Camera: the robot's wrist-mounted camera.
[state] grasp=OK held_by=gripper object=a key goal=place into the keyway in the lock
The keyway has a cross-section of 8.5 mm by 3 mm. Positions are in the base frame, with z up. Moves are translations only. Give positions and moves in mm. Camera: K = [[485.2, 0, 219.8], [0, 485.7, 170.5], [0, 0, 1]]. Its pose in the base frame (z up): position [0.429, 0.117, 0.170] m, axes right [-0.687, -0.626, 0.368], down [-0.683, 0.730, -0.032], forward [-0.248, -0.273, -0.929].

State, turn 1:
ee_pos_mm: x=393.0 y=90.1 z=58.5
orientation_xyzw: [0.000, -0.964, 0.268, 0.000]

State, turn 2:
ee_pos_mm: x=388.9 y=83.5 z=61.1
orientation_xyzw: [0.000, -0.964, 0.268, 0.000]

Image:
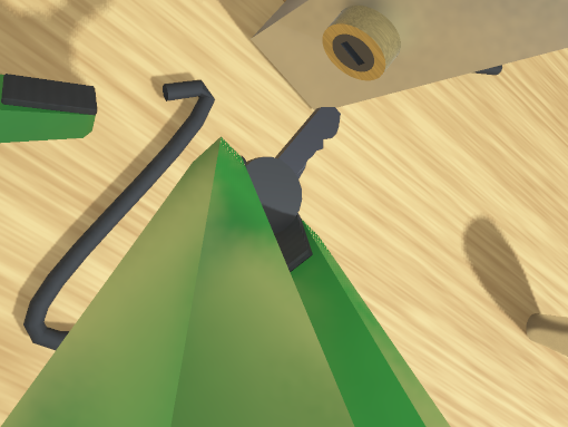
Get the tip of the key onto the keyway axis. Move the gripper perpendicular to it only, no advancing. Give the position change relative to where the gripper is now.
x=2.9 y=0.0 z=-10.3
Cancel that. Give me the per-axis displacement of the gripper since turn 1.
x=-4.1 y=-6.6 z=2.6
